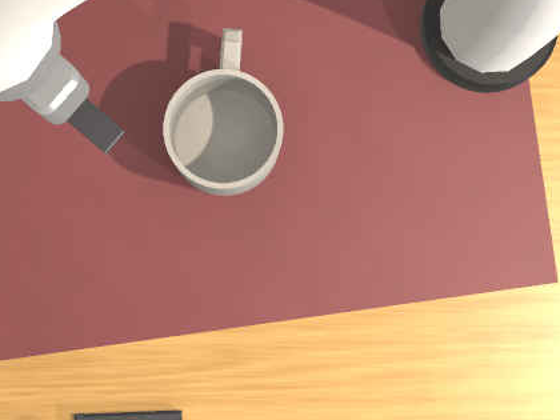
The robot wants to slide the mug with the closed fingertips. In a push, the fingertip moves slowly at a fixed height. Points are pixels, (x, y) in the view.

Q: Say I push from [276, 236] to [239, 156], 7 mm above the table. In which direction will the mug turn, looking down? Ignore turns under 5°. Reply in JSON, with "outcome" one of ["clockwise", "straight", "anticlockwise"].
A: {"outcome": "straight"}
